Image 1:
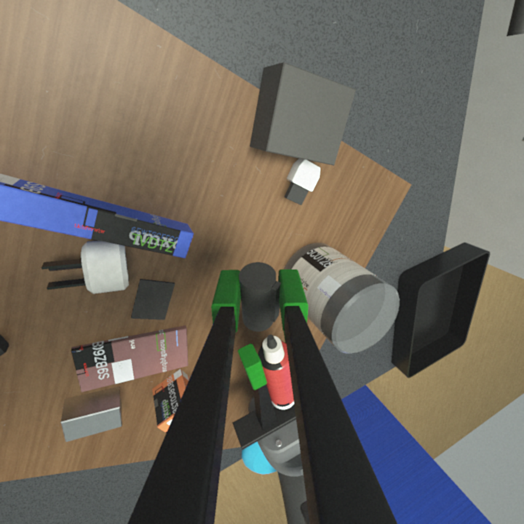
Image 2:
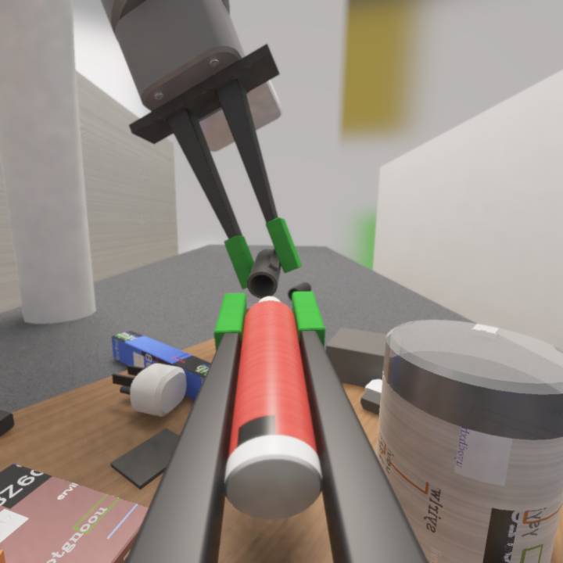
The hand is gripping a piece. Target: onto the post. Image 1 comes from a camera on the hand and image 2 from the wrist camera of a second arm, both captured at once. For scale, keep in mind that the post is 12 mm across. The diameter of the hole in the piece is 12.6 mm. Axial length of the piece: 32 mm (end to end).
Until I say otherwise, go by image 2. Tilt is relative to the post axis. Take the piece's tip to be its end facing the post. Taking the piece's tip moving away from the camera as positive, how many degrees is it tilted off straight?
3.3°
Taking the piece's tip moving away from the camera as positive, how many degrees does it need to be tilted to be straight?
-3.3°
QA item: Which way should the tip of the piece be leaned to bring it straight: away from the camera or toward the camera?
The tip should be leaned 3.3° toward the camera.
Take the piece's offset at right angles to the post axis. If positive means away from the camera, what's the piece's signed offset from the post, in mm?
+1.9 mm
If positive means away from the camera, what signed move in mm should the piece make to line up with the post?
-1.9 mm
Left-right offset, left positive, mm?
3.5 mm
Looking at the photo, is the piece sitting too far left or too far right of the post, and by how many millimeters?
Too far left, 3.5 mm
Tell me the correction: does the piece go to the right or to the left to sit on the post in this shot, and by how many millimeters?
To the right, 3.5 millimeters
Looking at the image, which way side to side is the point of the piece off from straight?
Left
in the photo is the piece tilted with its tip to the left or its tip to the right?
left
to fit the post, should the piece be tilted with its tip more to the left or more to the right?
right
